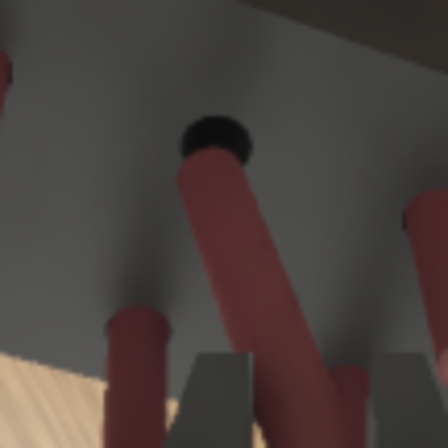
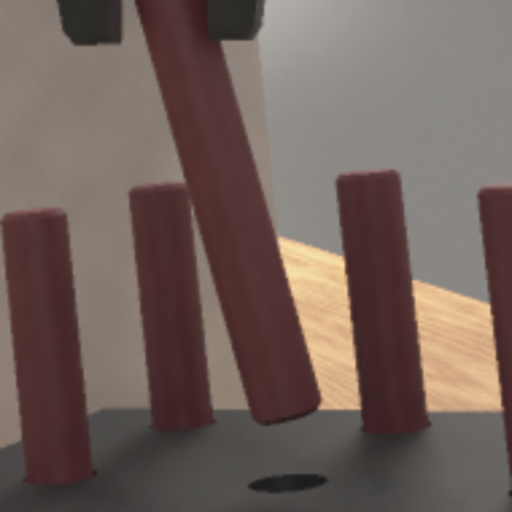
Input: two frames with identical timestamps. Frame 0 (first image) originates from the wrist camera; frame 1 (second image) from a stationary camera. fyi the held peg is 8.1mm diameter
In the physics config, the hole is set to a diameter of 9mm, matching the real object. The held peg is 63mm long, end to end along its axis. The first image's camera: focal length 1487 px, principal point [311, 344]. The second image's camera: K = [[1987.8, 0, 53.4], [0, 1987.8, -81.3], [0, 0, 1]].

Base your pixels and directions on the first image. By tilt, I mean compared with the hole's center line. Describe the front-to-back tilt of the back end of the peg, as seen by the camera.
Leaning toward the camera

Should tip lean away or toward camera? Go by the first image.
toward

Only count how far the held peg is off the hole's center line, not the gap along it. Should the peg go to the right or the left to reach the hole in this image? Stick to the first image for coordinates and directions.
The right

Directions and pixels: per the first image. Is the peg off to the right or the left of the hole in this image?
The left

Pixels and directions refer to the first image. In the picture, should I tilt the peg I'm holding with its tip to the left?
No

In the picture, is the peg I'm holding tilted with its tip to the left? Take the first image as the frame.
Yes

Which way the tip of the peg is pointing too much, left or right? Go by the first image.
It points too much to the left.
